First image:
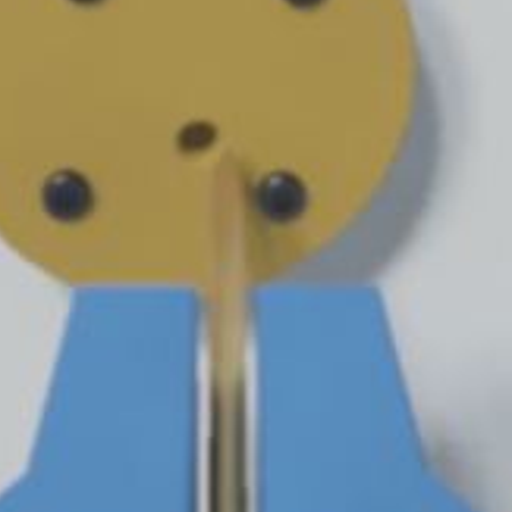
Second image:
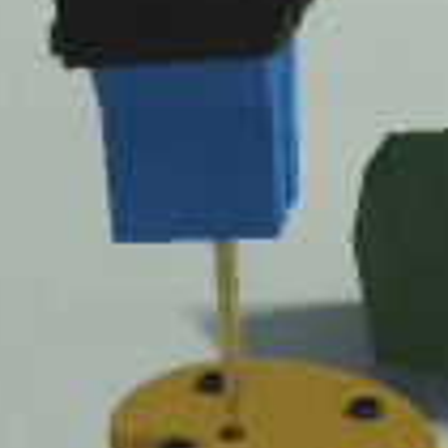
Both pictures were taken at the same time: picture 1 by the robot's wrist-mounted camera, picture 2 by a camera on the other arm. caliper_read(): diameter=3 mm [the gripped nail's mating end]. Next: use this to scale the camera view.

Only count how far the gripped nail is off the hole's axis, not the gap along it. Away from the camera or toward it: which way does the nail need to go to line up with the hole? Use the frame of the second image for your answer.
away
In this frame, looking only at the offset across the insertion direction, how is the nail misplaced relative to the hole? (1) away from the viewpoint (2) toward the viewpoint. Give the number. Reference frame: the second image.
2
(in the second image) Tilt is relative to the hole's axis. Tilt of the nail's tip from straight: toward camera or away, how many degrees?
Toward, 10°
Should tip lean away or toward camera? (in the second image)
away
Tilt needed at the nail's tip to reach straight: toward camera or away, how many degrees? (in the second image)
Away, 10°
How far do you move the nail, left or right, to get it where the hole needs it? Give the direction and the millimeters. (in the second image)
0.7 mm left
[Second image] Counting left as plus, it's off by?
-0.7 mm
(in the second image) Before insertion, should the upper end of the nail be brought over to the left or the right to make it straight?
right
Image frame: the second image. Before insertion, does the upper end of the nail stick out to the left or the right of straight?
left
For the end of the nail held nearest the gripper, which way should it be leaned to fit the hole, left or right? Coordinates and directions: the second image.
right
